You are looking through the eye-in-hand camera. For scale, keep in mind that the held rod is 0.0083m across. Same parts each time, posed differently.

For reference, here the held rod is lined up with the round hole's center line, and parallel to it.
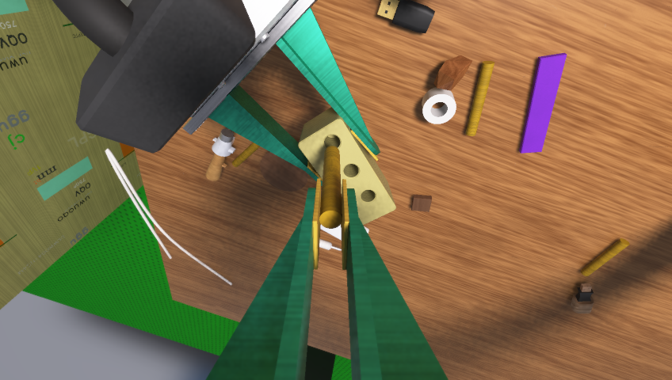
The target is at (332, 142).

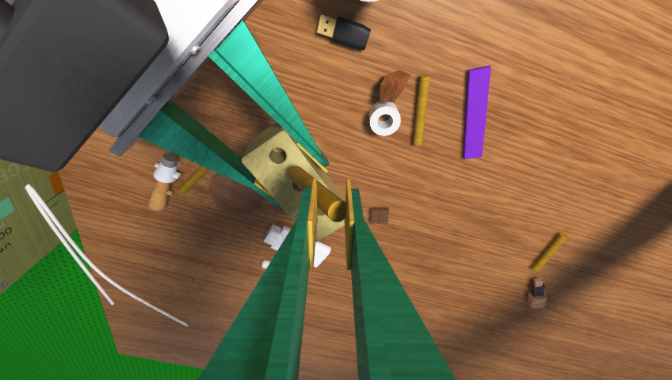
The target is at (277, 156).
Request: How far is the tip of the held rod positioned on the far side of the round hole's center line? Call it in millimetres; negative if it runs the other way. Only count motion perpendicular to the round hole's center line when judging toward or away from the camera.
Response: 5.4

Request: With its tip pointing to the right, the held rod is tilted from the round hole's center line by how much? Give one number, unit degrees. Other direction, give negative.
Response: -14

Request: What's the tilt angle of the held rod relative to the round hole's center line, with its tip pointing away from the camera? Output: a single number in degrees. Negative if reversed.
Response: 9
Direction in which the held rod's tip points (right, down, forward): [-0.39, -0.28, 0.88]

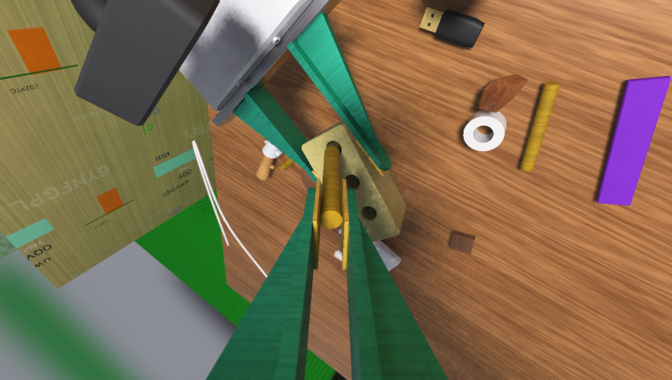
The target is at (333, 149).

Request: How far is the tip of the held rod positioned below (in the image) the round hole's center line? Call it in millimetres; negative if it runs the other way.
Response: -0.4

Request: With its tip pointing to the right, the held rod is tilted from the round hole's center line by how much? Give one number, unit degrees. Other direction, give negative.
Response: -19

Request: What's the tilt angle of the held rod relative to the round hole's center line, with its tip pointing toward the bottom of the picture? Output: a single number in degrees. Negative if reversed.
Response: -5
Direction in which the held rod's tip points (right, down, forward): [-0.01, -0.52, 0.85]

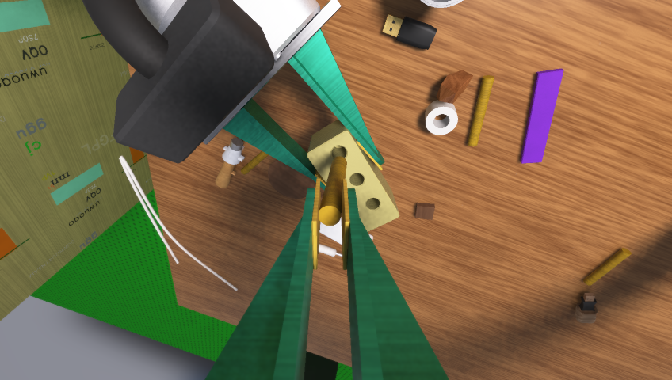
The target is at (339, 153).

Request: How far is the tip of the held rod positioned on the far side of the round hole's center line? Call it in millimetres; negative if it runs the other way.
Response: -2.5

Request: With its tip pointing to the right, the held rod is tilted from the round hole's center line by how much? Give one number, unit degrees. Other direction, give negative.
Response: 4

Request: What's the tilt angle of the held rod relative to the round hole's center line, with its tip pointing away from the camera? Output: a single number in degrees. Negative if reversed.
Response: 6
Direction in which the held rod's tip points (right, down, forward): [0.07, -0.40, 0.91]

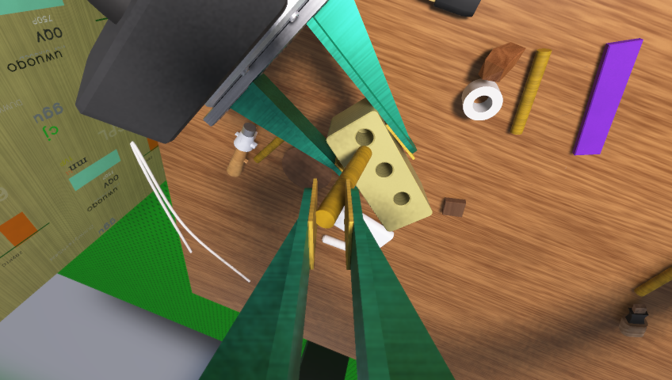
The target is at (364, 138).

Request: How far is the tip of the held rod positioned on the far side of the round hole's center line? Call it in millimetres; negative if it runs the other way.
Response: 7.8

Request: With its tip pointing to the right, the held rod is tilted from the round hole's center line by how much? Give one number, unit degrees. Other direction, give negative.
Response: 16
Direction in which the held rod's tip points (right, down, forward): [0.33, -0.51, 0.79]

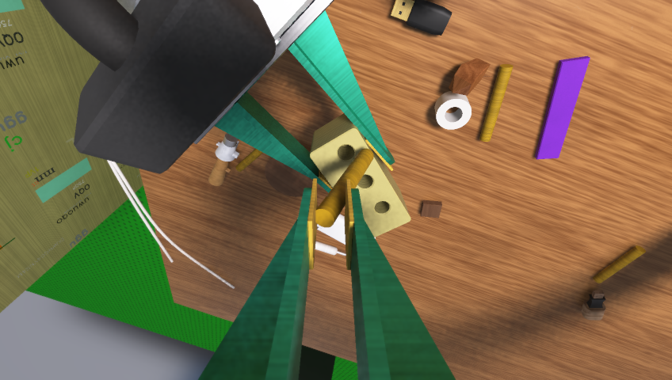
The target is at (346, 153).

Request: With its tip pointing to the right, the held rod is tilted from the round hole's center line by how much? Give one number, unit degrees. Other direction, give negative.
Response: 20

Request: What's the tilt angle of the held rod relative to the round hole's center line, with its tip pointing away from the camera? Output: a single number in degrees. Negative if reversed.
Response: 5
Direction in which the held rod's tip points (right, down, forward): [0.35, -0.48, 0.80]

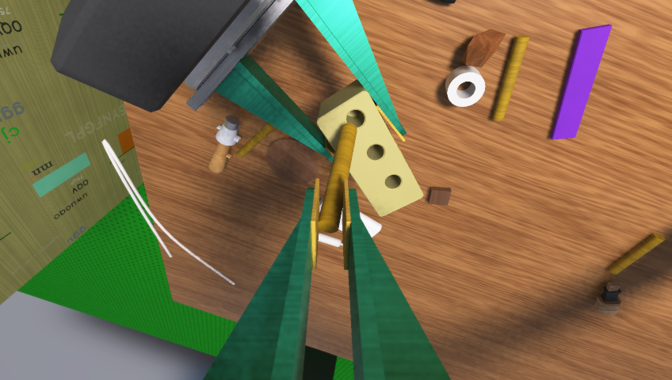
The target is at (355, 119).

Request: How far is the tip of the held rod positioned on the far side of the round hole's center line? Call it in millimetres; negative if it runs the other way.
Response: 3.0

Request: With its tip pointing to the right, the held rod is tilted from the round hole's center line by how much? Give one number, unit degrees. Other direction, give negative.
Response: 13

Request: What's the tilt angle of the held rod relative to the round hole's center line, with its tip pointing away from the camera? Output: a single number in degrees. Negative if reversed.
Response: -16
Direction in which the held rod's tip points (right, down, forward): [0.16, -0.75, 0.64]

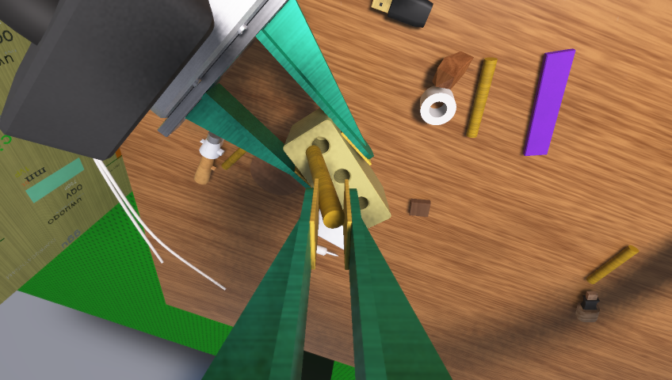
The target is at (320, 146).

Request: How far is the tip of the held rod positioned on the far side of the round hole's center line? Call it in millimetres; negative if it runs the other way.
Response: 3.8

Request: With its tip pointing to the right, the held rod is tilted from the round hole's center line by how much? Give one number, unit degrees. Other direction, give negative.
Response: -11
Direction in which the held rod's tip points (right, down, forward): [-0.20, -0.52, 0.83]
